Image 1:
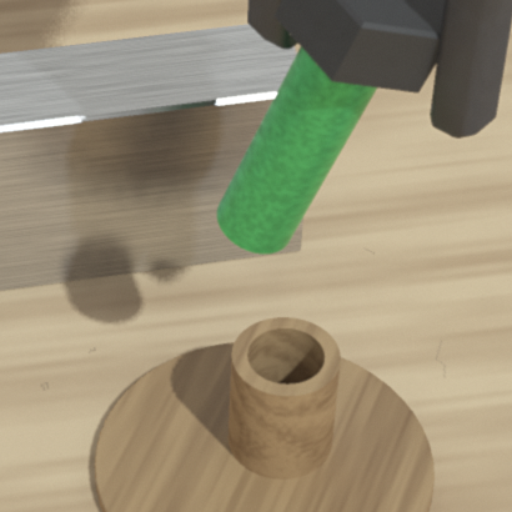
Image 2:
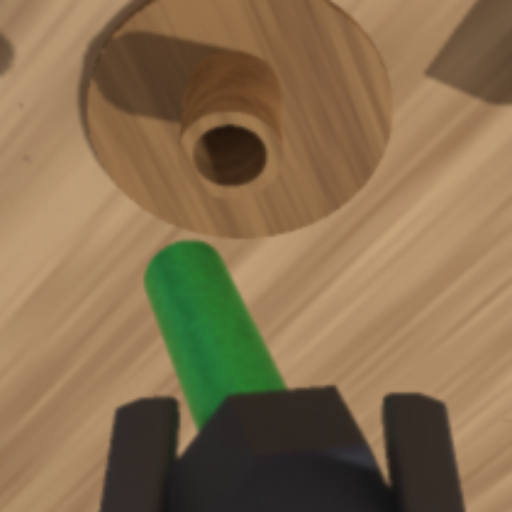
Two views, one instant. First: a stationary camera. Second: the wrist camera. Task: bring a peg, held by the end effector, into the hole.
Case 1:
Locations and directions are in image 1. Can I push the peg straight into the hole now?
Not yet. Tilt the peg's rear end 18 deg left and 5 deg farther from the camera, pivoting on its tip. Shift the peg 6 mm right and 2 mm closer to the camera. Then slide it straight in.
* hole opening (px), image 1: (286, 355)
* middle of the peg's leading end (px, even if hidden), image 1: (250, 229)
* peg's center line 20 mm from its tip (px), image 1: (301, 136)
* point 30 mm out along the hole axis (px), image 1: (296, 208)
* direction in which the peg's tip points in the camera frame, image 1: [-0.29, 0.58, 0.76]
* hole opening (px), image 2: (230, 156)
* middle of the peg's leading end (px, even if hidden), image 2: (182, 270)
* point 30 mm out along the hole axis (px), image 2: (223, 284)
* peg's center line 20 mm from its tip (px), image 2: (219, 355)
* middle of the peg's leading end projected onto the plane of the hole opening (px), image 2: (192, 169)
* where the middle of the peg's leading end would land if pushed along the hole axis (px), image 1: (245, 346)
